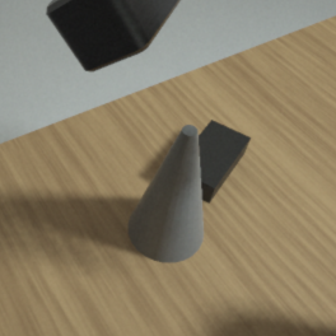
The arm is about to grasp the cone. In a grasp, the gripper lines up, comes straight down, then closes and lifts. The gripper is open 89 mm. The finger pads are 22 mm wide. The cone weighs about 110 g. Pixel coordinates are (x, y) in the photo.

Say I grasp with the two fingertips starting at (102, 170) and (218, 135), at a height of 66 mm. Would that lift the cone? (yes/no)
no
